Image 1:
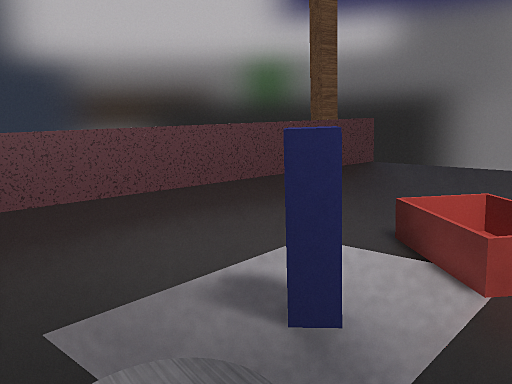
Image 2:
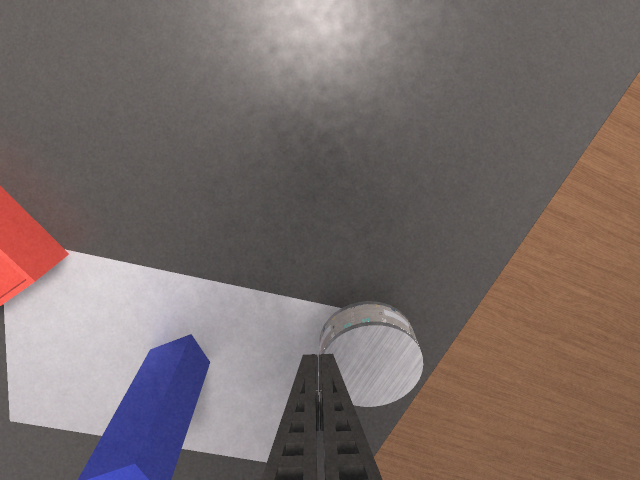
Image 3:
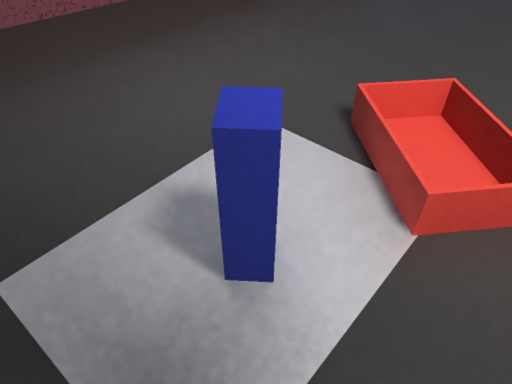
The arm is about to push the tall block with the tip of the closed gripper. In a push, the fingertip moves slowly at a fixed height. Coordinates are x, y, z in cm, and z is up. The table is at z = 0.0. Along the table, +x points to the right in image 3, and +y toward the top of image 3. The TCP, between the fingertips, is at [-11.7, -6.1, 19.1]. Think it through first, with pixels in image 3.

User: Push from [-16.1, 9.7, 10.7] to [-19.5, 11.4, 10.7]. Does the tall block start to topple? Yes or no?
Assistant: Center of mass: [250, 194]
Path: [316, 157] to [250, 138]
The push is 10.7 cm up, and the edge of the base is 2.0 cm past the center of mass.
Tipping takes table friction over about 0.2, and most tables have more.
Answer: Yes
